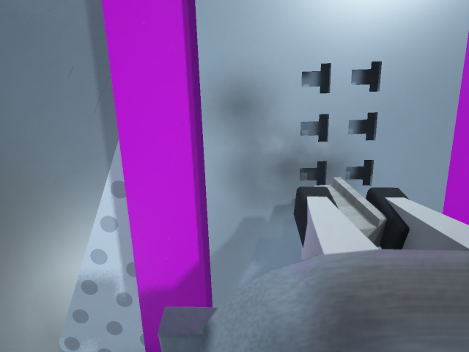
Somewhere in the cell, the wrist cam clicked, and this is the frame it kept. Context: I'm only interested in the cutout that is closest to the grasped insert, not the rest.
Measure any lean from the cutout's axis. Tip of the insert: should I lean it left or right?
Right.

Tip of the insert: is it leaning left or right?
Left.

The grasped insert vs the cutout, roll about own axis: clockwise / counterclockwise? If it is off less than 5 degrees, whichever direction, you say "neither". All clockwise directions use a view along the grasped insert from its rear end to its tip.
neither

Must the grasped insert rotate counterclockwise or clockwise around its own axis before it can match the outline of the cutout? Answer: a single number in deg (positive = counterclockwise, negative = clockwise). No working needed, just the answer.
2

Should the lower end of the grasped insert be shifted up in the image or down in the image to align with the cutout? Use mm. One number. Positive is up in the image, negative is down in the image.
1.8

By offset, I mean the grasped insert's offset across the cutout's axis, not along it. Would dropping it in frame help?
No

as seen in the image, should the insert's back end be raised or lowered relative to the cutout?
it should be raised.

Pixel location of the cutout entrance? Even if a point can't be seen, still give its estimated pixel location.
[313, 174]

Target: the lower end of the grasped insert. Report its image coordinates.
[325, 190]

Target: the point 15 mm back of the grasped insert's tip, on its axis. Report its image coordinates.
[347, 213]

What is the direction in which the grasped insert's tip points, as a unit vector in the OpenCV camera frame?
[-0.18, -0.44, 0.88]

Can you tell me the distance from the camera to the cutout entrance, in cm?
12.3 cm

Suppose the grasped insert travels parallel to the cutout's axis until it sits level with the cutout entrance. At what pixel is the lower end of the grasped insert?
[312, 178]
